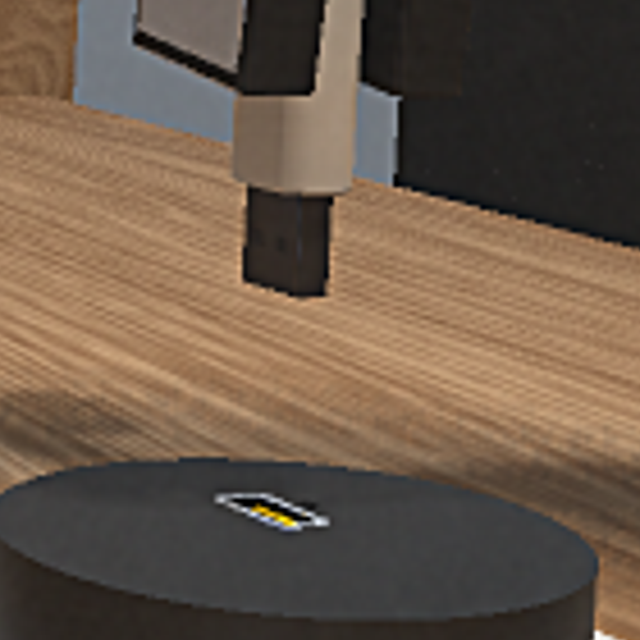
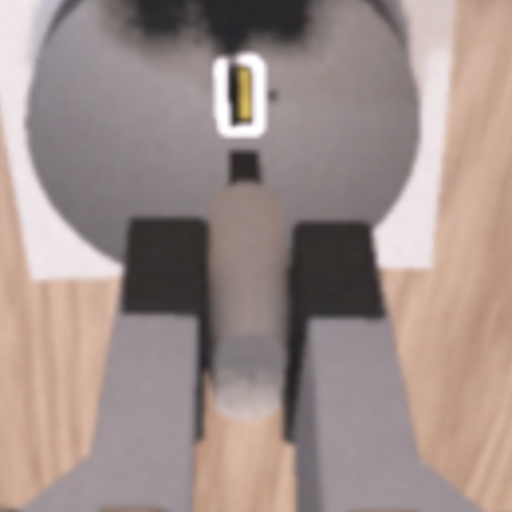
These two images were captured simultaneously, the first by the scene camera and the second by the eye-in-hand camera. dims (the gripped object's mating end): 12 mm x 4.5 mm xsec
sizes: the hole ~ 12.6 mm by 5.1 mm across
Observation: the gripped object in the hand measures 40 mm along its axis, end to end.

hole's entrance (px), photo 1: [271, 510]
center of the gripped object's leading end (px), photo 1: [283, 289]
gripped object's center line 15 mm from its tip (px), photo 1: [291, 160]
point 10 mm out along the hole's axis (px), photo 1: [276, 425]
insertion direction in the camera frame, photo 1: [-0.05, 1.00, 0.07]
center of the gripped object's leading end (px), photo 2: [242, 183]
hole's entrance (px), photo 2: [240, 96]
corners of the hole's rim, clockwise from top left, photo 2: [223, 63], [254, 62], [256, 128], [226, 129]
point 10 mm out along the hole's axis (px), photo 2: [241, 127]
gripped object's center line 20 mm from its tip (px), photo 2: [245, 269]
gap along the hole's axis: 26 mm
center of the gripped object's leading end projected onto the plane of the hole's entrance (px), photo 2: [239, 96]
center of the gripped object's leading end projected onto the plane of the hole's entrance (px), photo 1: [270, 510]

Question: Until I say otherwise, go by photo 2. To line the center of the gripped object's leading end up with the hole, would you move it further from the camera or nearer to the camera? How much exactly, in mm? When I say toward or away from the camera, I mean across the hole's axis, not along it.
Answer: 0 mm
